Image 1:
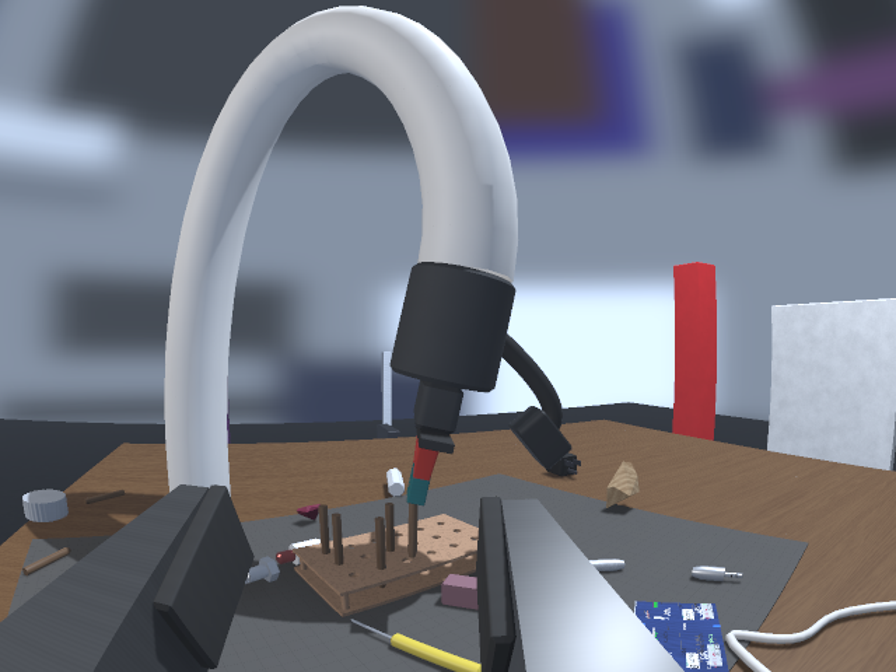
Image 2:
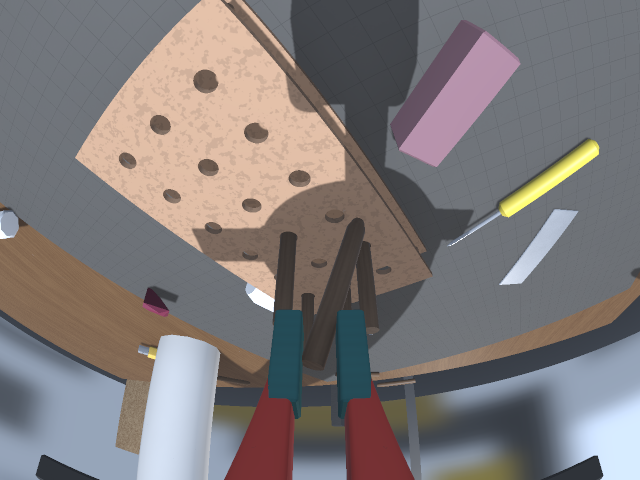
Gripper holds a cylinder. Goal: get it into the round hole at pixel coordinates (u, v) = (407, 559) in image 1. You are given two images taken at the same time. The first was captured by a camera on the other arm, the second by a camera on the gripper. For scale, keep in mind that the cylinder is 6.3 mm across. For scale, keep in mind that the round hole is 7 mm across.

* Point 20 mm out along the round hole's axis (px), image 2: [336, 262]
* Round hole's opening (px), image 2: [334, 216]
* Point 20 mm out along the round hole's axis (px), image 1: [406, 534]
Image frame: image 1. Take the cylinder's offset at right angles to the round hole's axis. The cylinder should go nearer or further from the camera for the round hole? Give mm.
Further, 7.6 mm.
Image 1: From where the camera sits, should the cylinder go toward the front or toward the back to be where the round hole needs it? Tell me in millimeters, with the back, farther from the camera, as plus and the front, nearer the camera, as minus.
+7.6 mm
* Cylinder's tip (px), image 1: [412, 557]
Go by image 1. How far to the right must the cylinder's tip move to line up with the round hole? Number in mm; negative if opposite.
-3.4
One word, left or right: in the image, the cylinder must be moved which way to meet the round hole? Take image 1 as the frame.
left
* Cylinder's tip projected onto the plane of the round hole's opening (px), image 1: [412, 564]
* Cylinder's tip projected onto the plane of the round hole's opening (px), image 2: [356, 210]
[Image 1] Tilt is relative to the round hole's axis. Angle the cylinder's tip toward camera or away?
away
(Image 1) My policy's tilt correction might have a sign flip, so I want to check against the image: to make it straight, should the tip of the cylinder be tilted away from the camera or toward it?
The tip should be tilted away from the camera.
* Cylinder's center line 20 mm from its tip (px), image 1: [412, 528]
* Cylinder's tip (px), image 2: [358, 222]
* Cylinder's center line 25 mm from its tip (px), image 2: [339, 281]
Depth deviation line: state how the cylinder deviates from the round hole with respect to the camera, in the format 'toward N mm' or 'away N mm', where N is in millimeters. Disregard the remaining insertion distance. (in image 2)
toward 2.5 mm
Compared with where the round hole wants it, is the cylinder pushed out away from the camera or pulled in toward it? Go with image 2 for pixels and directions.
Pulled in
